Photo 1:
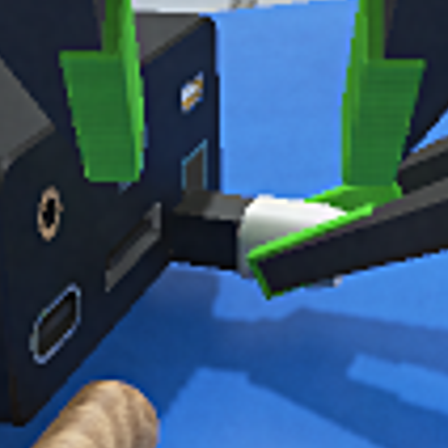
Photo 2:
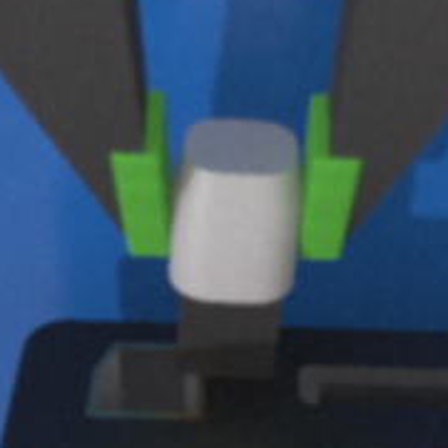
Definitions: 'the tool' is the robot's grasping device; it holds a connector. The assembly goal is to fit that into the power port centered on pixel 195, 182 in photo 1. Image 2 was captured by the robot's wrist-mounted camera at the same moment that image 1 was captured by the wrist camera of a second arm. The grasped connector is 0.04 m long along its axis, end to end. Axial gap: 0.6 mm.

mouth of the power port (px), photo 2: (148, 379)
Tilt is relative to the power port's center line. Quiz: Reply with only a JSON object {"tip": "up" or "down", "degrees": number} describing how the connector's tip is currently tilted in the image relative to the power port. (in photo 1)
{"tip": "up", "degrees": 3}
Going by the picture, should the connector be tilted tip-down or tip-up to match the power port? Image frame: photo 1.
tip-down
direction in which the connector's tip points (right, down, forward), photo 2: [-0.09, 0.81, 0.58]
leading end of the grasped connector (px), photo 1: (181, 227)
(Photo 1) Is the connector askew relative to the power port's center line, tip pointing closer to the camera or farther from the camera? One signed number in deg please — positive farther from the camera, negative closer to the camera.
1
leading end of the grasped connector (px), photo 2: (225, 348)
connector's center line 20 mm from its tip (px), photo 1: (260, 238)
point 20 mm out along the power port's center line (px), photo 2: (147, 288)
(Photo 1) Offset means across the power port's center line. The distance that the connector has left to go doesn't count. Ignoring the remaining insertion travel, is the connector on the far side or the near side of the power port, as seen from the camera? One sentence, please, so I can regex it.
It is on the near side.
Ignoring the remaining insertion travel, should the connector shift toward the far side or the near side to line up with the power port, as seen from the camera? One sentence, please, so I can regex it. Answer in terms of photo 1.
It should shift toward the far side.
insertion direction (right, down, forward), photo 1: [-0.97, -0.07, 0.25]
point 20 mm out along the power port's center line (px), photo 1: (272, 188)
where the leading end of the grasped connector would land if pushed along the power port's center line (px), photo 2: (224, 351)
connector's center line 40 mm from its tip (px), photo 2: (241, 148)
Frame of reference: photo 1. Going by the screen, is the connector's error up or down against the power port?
The error is down on the screen.
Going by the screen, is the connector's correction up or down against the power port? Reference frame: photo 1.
The correction is up on the screen.
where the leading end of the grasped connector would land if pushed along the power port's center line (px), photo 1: (179, 226)
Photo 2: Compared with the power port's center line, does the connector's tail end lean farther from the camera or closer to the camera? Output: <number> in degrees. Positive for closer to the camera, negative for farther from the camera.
-2
